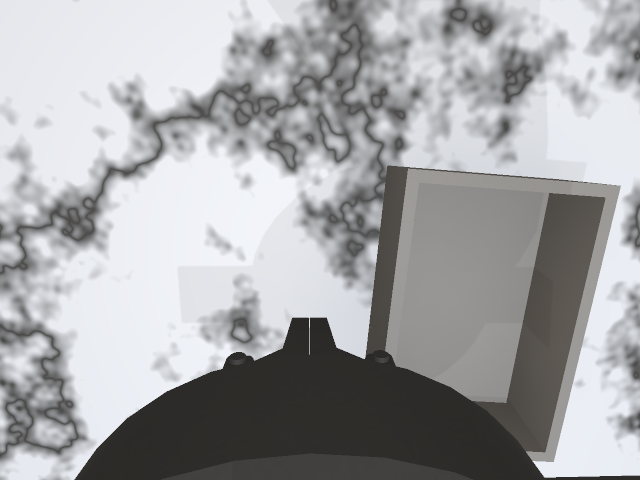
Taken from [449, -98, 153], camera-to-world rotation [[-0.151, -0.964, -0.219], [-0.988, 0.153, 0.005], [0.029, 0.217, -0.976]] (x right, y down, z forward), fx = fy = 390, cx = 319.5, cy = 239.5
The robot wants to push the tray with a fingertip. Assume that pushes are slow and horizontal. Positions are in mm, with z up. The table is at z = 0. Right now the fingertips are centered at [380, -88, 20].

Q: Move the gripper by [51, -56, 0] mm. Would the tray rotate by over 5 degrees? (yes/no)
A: yes

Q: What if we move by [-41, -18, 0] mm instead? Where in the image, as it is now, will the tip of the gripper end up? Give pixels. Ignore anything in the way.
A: [370, 430]

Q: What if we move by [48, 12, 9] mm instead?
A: [250, 229]
